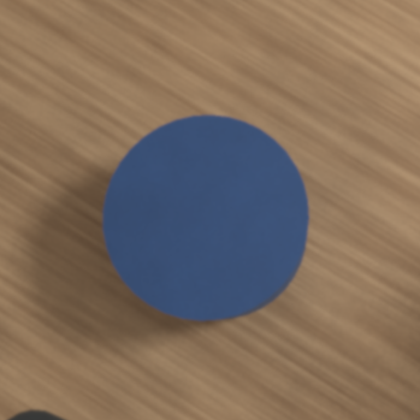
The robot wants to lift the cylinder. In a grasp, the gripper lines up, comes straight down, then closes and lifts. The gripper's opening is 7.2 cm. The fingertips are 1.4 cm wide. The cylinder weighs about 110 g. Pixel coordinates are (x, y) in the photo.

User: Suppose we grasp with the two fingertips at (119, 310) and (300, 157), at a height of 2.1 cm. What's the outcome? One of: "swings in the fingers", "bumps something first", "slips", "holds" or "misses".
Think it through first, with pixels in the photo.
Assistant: Way in: clear.
The fingers overlap it by 2.9 cm from their tips.
Width at the pads: 5.6 cm
Once gripped, the pads press on it head-on.
Weight: about 110 g
Center of mass: (214, 224), 0.1 cm horizontally from the middle of where it's gripped
The pads can hold that.
Answer: holds
